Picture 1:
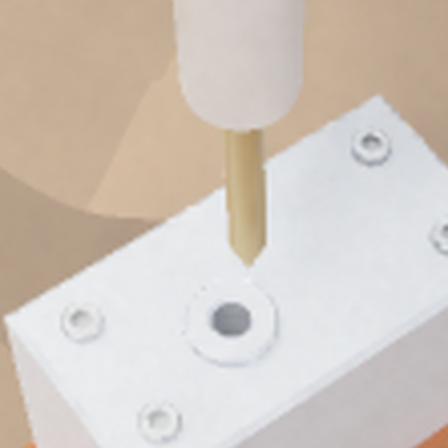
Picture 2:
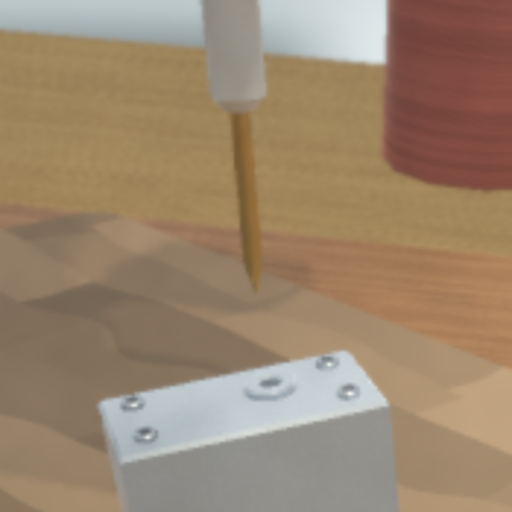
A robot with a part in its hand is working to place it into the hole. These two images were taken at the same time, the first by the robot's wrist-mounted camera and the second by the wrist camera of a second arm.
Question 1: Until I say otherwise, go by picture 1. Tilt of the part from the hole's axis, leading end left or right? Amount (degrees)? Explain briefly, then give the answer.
Leading end at (248, 265)
30 mm back along its center line: (241, 82)
If it were straight, that would be at (250, 55)
The difference has a component of 9.3 px left
At about 13.89 px/mm, that's 9.3 / 13.89 = 0.7 mm
Its tail end leans asin(0.7 / 30) = 1° that way, so its leading end points right
Answer: Right, 1 degree
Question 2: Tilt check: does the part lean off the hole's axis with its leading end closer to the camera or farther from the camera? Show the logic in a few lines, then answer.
If it were straight, the part would be seen about 30° from end-on
It's seen about 26° from end-on
Its tail end leans 30 - 26 = 4° closer to the camera, so its leading end points farther from the camera
Answer: Farther
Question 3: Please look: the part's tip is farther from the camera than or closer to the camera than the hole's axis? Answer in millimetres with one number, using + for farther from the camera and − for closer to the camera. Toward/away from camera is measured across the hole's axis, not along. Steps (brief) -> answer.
Picture 1: leading end at (248, 265), hole at (231, 317)
Picture 2: leading end at (255, 291), hole at (269, 381)
Let g be the gap along the axis, d the offset away from picture 1's camera, and s the offset to the right in picture 1
s ≈ 1.5 mm
In picture 1 it looks 4.6 mm out along the axis: 0.48 g + 0.88 d - 0.01 s = 4.6
In picture 2 it looks 14.7 mm out along the axis: 0.91 g - 0.37 d + 0.17 s = 14.7
Solving: g = 14.7 mm, d = -2.8 mm
Answer: -2.8
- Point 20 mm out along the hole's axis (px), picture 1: (231, 205)
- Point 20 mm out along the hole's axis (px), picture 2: (253, 267)
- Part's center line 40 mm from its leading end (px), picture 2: (232, 28)
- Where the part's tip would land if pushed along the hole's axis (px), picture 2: (267, 373)
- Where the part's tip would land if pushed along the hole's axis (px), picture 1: (247, 343)
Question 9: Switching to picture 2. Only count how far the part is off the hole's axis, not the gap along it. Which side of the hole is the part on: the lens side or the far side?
the far side
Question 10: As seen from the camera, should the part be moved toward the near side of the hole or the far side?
near
